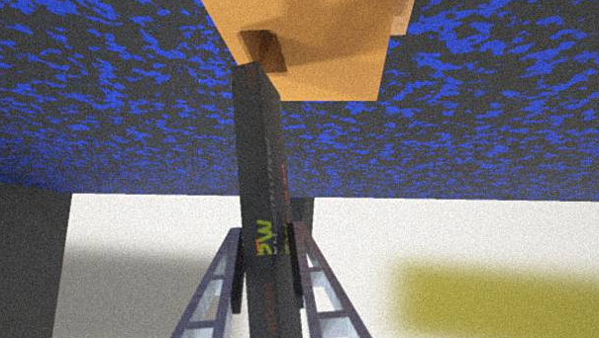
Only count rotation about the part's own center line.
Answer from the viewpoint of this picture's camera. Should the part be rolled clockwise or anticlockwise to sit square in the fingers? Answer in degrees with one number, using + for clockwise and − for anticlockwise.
14
